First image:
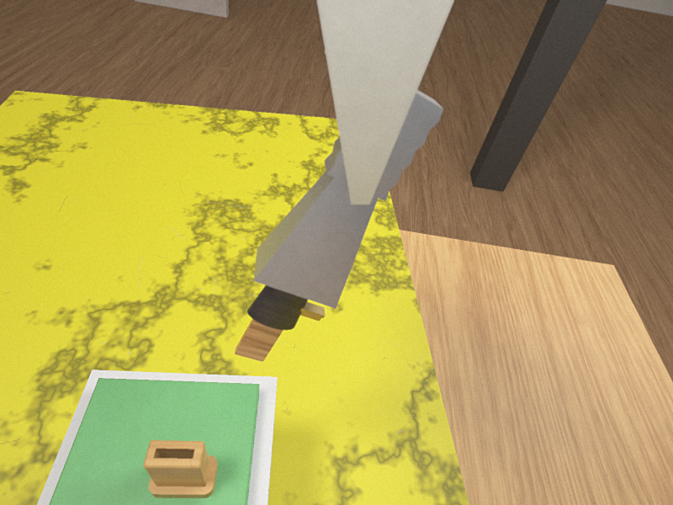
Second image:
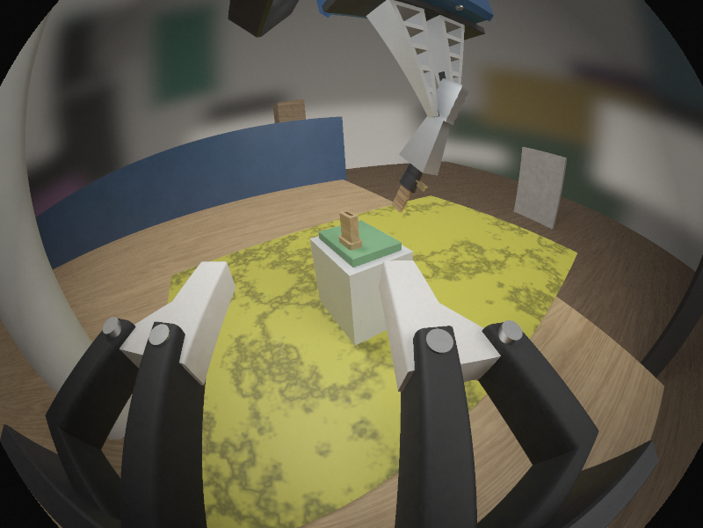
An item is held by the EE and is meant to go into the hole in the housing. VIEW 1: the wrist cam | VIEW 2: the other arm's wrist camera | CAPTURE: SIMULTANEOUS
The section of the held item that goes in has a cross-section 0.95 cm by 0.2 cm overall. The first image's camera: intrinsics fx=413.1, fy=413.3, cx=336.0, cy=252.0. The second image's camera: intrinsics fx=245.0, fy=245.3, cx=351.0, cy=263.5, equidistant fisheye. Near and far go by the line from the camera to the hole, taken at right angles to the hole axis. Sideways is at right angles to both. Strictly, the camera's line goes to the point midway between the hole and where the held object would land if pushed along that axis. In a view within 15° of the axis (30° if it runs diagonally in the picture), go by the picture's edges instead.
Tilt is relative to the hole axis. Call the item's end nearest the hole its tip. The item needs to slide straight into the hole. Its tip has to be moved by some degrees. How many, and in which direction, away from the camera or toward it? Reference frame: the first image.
4.5 degrees, away from the camera.
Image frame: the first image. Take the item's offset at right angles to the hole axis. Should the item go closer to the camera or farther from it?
Closer
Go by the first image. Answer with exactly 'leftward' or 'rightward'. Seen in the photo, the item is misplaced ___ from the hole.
rightward
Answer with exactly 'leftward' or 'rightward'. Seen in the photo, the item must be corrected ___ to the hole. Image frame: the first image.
leftward
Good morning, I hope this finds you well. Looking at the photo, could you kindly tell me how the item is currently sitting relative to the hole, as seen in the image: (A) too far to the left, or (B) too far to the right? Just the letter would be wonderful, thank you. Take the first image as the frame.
B
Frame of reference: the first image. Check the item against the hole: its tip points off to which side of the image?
Left
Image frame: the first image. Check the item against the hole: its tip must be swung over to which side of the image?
Right
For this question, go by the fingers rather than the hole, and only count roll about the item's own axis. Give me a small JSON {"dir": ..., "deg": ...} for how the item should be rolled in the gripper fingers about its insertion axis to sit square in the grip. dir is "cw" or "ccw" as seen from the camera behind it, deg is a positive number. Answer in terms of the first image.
{"dir": "ccw", "deg": 4.2}
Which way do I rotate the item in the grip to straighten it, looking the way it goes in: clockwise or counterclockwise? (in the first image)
counterclockwise
